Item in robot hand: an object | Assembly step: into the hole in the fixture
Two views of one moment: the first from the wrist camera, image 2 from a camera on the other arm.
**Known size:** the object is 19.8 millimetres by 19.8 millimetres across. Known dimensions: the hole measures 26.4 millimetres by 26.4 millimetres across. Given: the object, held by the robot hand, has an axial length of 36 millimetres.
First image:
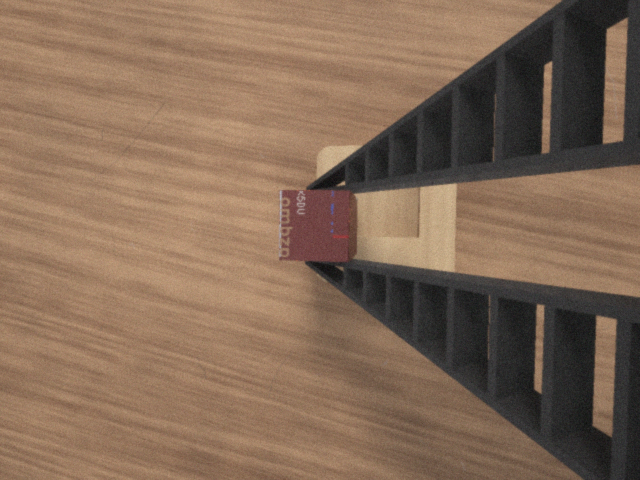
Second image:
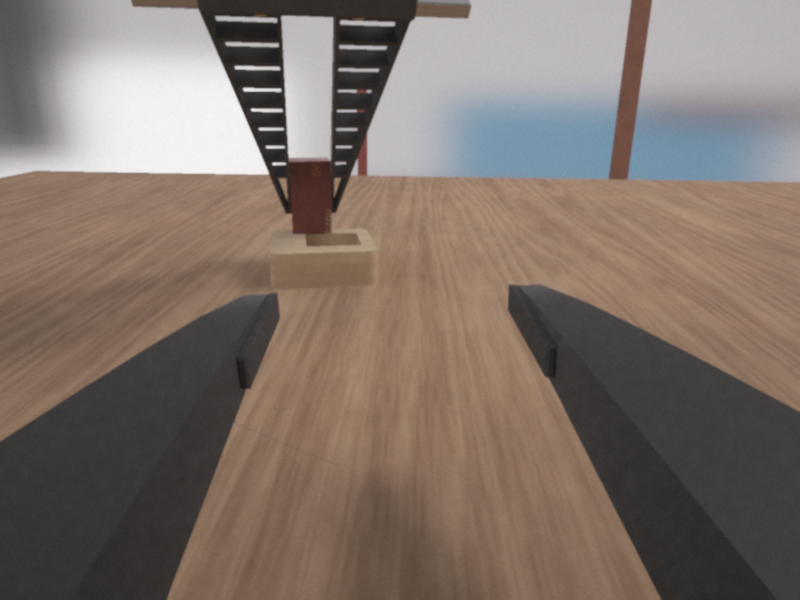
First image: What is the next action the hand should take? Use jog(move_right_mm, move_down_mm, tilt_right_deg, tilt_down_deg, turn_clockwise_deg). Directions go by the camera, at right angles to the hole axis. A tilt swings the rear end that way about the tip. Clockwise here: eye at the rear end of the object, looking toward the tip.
jog(18.8, -9.2, 0, 0, 0)

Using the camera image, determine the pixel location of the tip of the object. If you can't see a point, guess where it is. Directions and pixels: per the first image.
(329, 225)

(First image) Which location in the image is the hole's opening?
(382, 200)

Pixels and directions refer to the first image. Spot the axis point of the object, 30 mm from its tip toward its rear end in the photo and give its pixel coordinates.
(317, 225)

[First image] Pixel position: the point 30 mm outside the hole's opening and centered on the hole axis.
(382, 193)

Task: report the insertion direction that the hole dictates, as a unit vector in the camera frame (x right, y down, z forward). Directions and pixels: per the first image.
[0.15, -0.03, 0.99]

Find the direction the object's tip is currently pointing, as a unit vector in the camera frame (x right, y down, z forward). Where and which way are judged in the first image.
[0.15, -0.03, 0.99]

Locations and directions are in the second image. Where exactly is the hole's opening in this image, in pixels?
(332, 239)

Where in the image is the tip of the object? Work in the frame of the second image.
(311, 229)

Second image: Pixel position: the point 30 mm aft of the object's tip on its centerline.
(309, 171)

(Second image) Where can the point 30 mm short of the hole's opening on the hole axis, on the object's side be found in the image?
(330, 178)

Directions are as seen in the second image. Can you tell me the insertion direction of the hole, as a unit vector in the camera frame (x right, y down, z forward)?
[-0.01, 0.94, 0.33]

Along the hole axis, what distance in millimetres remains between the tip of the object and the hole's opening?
1.2 mm

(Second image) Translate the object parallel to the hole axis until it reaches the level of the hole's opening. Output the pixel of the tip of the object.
(311, 231)

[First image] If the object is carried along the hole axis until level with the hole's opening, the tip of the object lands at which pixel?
(330, 225)

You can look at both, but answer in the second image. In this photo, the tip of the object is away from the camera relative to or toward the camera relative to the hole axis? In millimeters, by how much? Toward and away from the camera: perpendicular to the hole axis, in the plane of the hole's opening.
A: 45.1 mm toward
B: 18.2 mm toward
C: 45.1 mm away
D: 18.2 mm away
D

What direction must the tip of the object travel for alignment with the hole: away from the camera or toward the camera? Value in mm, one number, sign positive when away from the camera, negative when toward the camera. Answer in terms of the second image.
-18.2

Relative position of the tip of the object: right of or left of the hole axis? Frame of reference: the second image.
left

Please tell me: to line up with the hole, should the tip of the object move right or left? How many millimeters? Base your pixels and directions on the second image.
right, 10.3 mm
